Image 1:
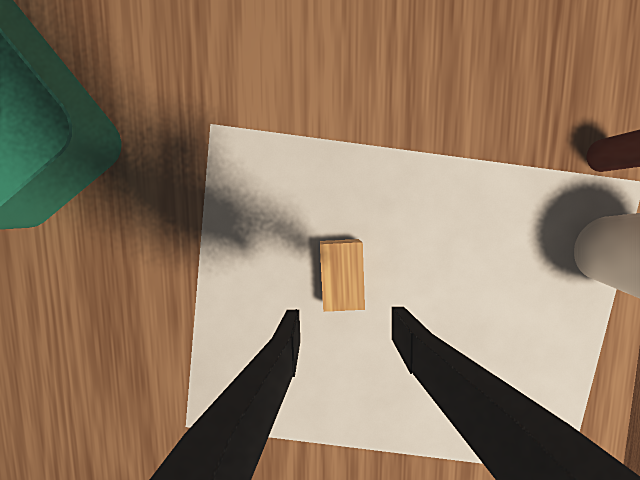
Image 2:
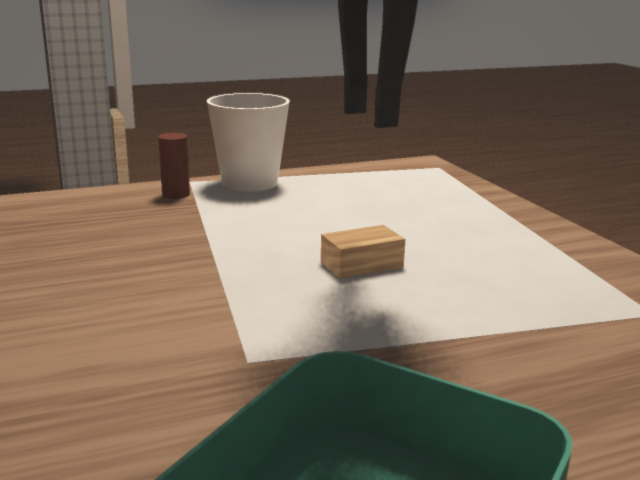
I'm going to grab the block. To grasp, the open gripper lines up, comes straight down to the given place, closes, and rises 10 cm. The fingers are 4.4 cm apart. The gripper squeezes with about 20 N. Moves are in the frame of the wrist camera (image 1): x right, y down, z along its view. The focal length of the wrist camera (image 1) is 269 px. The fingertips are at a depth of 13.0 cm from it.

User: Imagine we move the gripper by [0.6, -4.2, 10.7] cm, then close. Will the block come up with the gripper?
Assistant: Yes

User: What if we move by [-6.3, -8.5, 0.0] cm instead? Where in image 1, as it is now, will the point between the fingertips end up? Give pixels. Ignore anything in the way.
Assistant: [215, 147]

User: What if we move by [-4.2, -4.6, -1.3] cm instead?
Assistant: [252, 226]

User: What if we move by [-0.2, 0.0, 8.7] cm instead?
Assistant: [332, 290]

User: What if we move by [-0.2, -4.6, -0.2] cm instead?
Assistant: [341, 229]

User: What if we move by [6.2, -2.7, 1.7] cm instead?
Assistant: [457, 264]

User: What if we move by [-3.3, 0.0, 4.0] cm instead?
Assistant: [288, 304]

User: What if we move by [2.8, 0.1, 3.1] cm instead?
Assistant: [387, 310]

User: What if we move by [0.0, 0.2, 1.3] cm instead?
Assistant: [343, 320]
